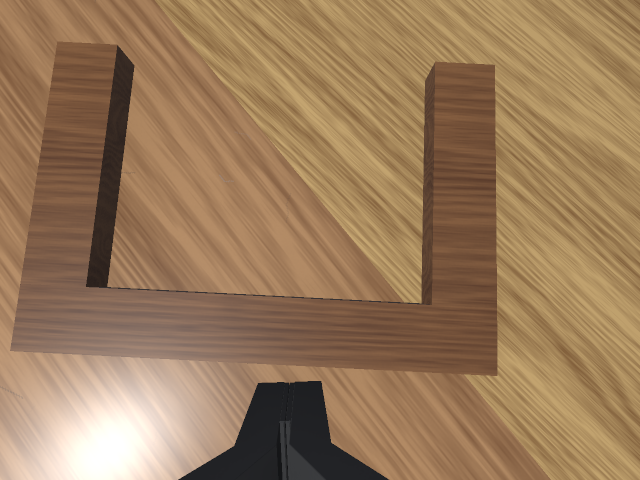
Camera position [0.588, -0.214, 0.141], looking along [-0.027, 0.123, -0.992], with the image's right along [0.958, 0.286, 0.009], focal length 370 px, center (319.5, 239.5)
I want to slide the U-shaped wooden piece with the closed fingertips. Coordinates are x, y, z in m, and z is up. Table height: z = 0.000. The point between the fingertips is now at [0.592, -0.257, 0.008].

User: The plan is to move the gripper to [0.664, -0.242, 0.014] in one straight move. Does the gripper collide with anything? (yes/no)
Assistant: no

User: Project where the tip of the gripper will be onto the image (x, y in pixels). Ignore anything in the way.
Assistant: [515, 437]

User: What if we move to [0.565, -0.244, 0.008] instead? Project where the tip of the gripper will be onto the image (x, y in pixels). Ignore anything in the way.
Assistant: [226, 352]
